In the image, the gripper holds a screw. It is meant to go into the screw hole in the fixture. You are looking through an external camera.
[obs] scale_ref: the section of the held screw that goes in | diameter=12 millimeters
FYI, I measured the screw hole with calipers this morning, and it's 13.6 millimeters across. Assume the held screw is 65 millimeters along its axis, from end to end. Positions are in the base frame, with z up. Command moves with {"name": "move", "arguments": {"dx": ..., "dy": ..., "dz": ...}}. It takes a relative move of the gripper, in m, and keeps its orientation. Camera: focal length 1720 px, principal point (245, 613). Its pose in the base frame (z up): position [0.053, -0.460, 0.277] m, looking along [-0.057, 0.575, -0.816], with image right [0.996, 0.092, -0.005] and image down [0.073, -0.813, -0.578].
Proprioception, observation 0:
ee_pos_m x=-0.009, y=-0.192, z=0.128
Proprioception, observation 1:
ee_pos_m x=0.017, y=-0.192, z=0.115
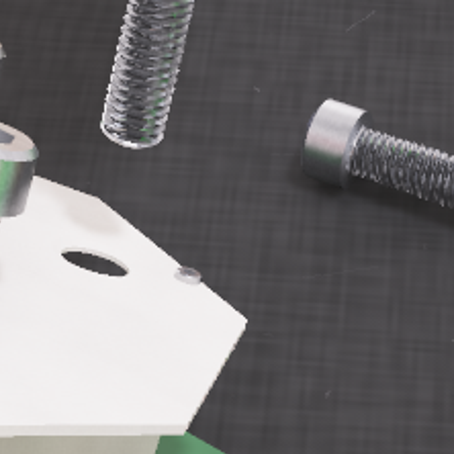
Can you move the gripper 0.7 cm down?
{"name": "move", "arguments": {"dx": 0.000, "dy": 0.000, "dz": -0.007}}
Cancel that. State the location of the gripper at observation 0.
x=-0.009, y=-0.192, z=0.128
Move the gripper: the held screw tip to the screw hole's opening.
{"name": "move", "arguments": {"dx": -0.006, "dy": -0.014, "dz": -0.018}}
